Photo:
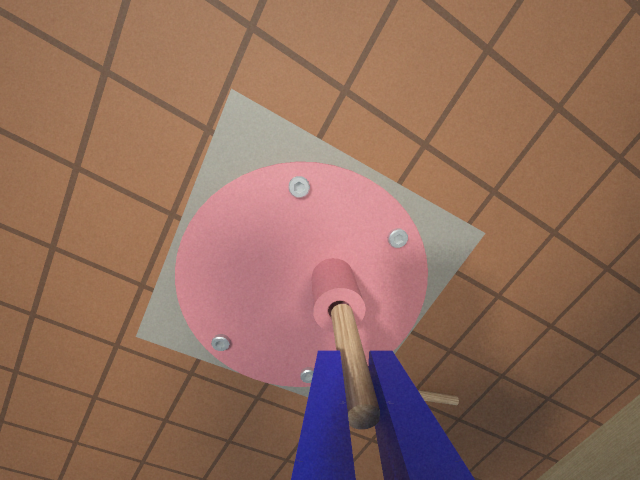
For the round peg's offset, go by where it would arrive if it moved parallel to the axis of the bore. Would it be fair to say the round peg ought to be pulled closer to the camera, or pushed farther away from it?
pulled

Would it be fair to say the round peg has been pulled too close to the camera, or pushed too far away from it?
pushed

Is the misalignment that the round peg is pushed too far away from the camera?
Yes
